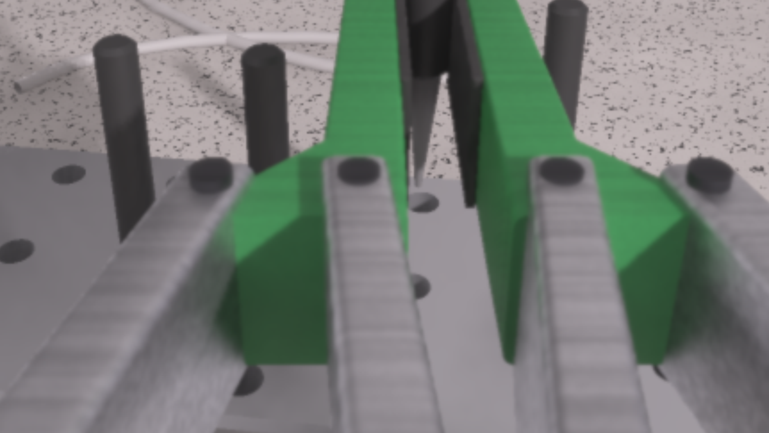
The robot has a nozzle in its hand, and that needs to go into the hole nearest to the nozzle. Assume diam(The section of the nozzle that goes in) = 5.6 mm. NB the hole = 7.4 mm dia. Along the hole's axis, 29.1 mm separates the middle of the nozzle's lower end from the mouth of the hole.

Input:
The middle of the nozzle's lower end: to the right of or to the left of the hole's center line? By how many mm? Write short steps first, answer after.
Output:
Leading end at (418, 185), hole at (411, 286)
Gap along the axis ≈ 29.1 mm
Pushed straight in, it lands at (414, 318)
Its miss has a component of 4.0 px right
Scale that way ≈ 5.44 px/mm
Offset = 4.0 / 5.44 = 0.7 mm
Final answer: 0.7 mm right
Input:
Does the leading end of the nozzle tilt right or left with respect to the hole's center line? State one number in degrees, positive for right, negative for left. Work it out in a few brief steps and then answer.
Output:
Leading end at (418, 185)
30 mm back along its center line: (427, 19)
If it were straight, that would be at (422, 25)
The difference has a component of 4.5 px right
At about 6.5 px/mm, that's 4.5 / 6.5 = 0.7 mm
Its top leans asin(0.7 / 30) = 1° that way, so its leading end points left
Final answer: -1
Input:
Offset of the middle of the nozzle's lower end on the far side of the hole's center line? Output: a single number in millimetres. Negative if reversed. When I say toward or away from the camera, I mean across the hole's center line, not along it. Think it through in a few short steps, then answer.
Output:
Leading end at (418, 185), hole at (411, 286)
Gap along the axis ≈ 29.1 mm
Pushed straight in, it lands at (414, 318)
Its miss has a component of 31.4 px to the near side
Scale that way ≈ 3.8 px/mm
Offset = 31.4 / 3.8 = 8.3 mm
Final answer: -8.3
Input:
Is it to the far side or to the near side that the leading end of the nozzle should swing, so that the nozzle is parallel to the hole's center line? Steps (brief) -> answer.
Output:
If it were straight, the nozzle would be seen about 54° from end-on
It's seen about 58° from end-on
Its top leans 58 - 54 = 4° to the far side, so its leading end points to the near side
Final answer: Far side
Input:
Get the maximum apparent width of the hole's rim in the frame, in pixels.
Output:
39
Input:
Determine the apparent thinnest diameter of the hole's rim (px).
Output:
27
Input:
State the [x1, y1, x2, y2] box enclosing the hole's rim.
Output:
[391, 273, 430, 300]
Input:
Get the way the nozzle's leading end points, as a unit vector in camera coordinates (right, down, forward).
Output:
[-0.03, 0.92, 0.38]
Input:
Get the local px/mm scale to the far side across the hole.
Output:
3.6
